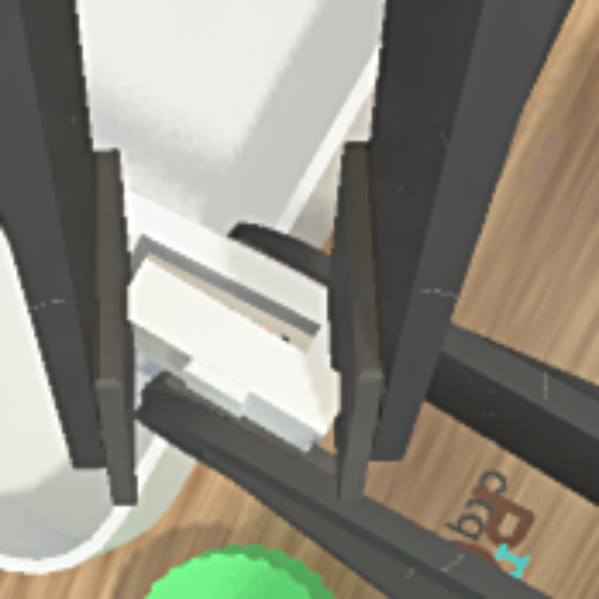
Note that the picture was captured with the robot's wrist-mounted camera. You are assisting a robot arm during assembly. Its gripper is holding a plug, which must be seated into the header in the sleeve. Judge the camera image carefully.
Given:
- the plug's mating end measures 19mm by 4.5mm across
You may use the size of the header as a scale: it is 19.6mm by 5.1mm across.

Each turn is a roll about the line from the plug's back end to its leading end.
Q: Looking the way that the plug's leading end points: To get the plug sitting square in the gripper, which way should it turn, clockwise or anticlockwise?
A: Anticlockwise
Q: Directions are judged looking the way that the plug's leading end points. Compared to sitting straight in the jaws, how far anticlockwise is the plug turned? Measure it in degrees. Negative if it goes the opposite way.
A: -32
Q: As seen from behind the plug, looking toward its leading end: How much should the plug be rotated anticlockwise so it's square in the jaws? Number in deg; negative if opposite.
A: 32
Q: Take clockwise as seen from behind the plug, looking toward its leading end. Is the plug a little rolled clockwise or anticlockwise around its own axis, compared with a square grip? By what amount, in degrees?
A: 32 degrees clockwise
